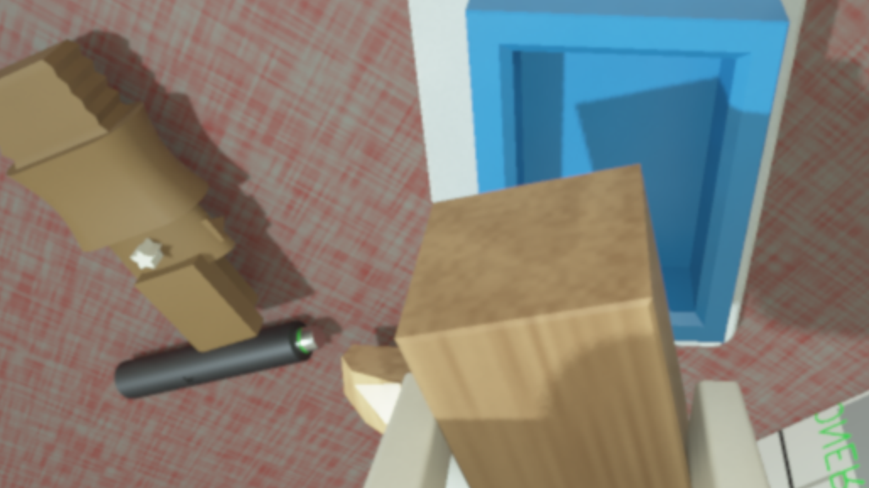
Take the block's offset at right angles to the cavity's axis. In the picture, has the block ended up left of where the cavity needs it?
Yes

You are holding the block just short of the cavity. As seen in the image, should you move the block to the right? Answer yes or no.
Yes

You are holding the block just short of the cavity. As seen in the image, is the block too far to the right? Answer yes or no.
No

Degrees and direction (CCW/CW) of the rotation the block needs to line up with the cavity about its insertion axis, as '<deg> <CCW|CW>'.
14 CW

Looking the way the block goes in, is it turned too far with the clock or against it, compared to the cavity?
Against it

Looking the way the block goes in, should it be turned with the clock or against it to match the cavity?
With it

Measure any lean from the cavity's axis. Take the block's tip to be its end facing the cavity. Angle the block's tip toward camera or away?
toward

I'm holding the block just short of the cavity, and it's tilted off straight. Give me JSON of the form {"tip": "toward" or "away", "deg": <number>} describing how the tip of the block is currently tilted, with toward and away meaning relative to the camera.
{"tip": "away", "deg": 2}

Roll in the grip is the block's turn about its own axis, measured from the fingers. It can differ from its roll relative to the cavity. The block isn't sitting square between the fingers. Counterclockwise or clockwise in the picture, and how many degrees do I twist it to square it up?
Clockwise, 14°

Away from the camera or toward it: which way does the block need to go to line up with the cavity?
toward

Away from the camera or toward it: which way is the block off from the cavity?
away
